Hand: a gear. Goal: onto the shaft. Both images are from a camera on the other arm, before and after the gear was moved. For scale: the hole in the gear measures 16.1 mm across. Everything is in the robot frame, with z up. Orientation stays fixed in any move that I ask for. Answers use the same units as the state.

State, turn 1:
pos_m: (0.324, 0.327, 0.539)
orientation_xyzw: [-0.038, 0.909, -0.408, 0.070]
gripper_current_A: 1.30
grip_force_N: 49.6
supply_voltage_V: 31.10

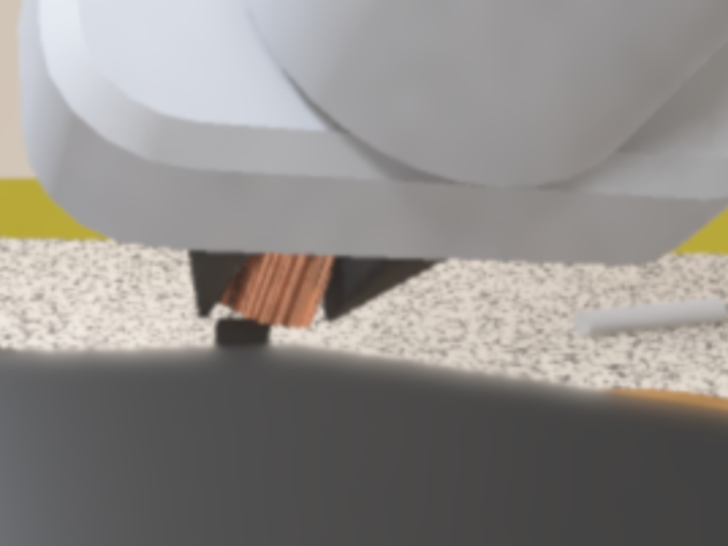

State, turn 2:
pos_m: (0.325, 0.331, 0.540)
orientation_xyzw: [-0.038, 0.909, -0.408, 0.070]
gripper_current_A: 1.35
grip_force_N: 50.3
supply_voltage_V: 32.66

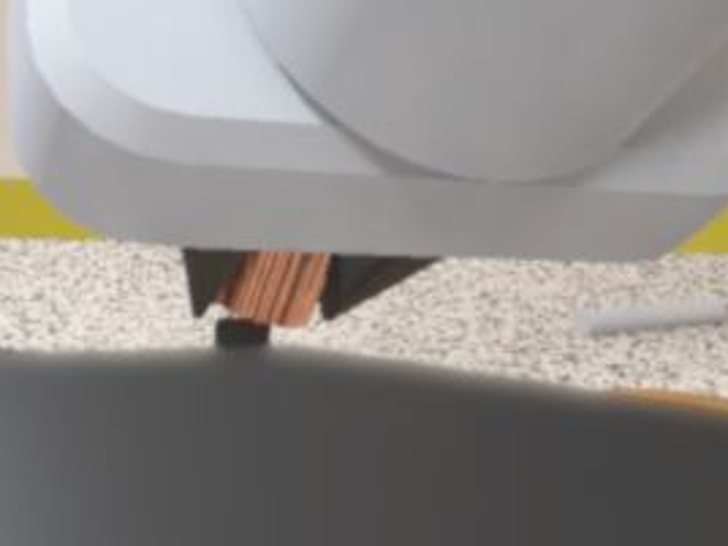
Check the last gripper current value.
1.35 A
